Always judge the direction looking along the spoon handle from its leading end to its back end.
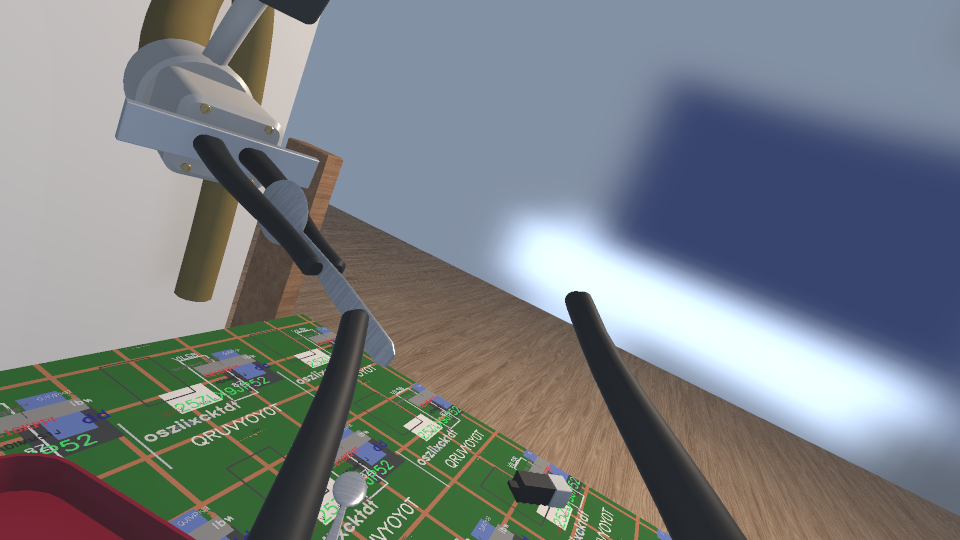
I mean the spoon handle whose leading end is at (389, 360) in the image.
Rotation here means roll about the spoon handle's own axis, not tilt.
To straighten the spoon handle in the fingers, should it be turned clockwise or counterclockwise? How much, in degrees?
15° counterclockwise
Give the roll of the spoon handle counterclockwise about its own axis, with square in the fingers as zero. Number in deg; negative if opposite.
-15
